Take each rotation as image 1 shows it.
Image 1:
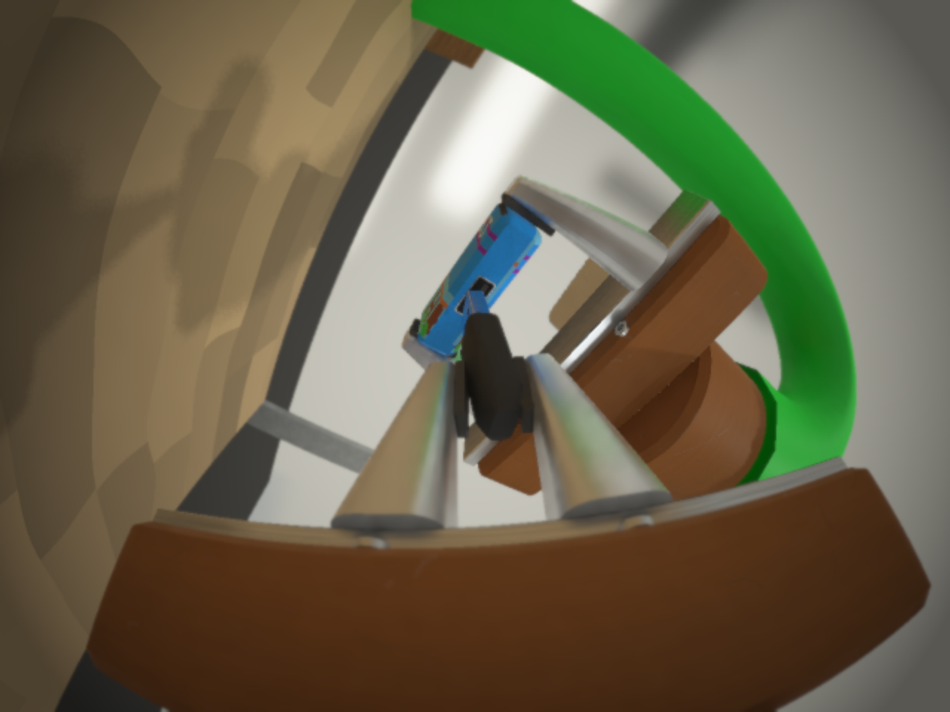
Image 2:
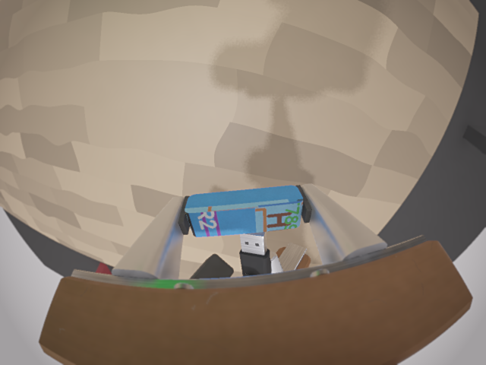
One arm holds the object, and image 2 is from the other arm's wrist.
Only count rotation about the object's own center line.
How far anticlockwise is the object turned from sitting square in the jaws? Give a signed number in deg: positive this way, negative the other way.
-15
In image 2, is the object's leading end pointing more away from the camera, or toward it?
toward
